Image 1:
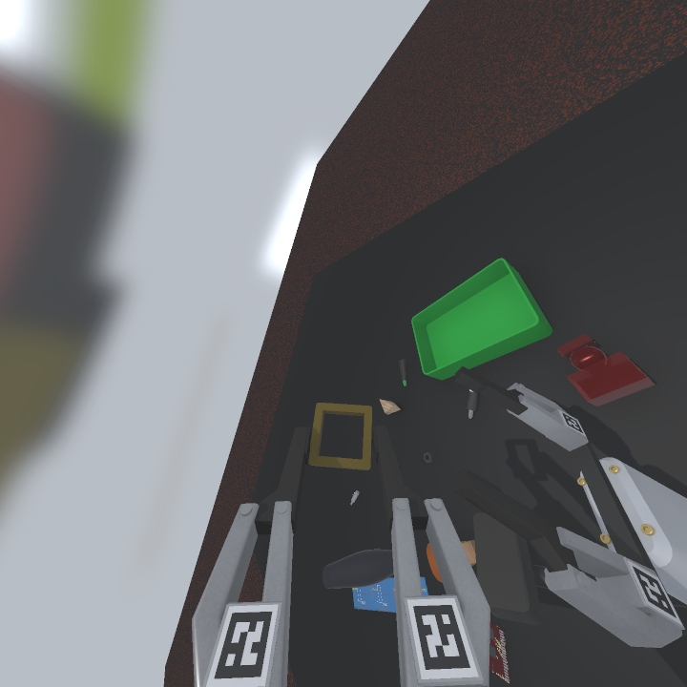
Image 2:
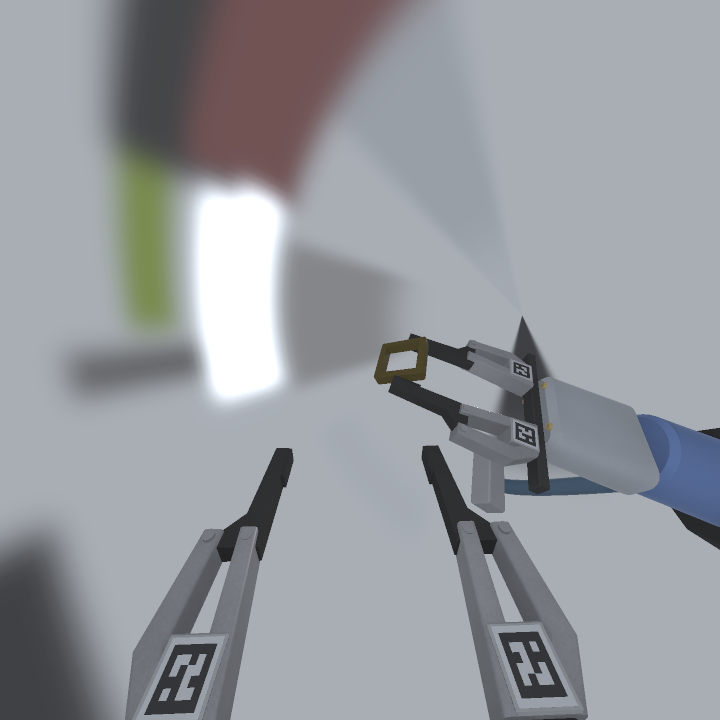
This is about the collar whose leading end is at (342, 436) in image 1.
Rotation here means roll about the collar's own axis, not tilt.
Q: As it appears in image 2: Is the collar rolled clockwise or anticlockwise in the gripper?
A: anticlockwise

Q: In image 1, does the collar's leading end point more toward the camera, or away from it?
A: away

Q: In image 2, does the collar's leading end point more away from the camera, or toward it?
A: toward
